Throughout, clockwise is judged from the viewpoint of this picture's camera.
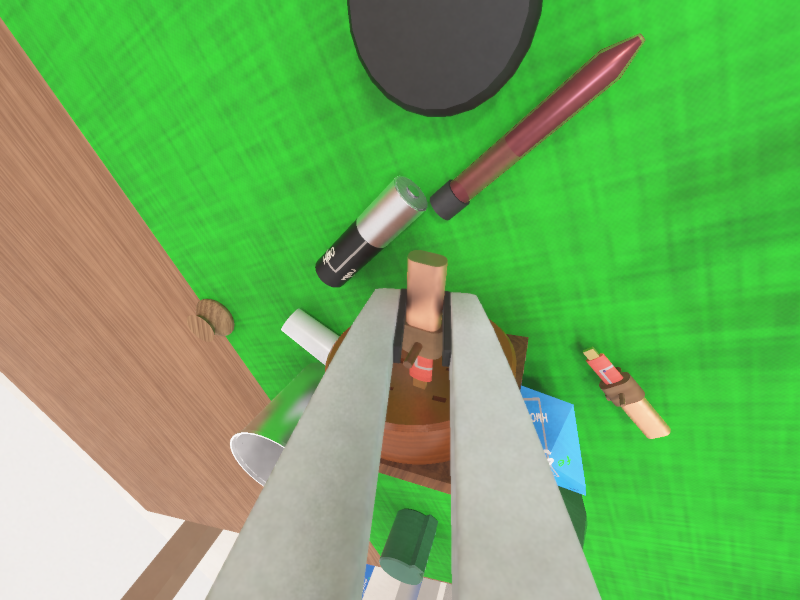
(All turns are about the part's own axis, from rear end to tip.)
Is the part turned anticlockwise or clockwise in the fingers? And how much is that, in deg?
Clockwise, 19 degrees

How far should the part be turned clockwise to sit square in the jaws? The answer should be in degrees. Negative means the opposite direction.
-19

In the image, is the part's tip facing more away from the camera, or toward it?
Away
